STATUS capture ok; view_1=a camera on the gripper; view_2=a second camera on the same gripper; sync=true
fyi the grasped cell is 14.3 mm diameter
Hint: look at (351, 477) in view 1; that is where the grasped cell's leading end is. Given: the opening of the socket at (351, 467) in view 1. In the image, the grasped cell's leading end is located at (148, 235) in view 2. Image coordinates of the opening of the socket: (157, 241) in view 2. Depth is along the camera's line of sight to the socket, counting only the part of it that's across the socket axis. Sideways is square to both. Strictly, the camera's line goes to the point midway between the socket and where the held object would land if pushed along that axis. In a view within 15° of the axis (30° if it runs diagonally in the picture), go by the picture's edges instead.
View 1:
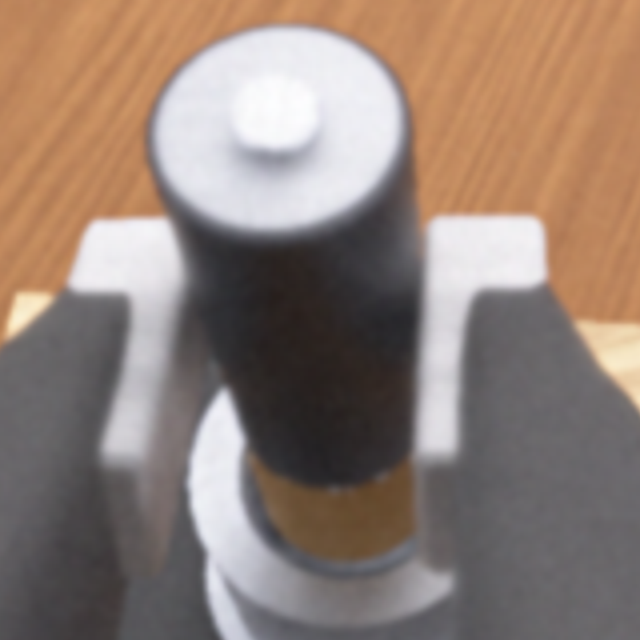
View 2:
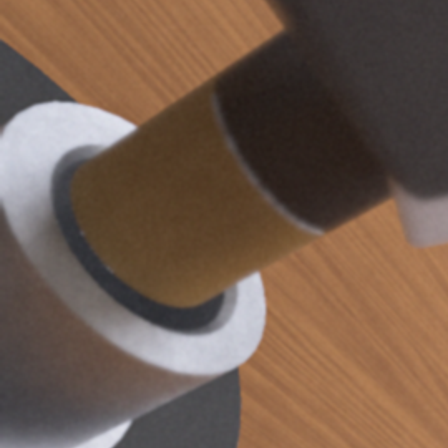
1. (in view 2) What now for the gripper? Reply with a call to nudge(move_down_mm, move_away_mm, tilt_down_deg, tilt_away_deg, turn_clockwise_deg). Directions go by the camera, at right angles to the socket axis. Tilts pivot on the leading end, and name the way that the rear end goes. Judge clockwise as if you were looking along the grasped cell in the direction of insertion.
nudge(0.8, 0.6, 0, 0, 0)
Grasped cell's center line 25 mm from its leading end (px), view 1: (322, 337)
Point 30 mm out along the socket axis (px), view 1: (315, 289)
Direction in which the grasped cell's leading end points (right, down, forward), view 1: [0.01, 0.53, 0.85]
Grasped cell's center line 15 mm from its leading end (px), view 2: (279, 155)
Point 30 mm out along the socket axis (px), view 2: (437, 73)
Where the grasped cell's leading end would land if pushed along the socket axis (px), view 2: (147, 236)
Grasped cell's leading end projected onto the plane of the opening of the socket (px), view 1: (351, 478)
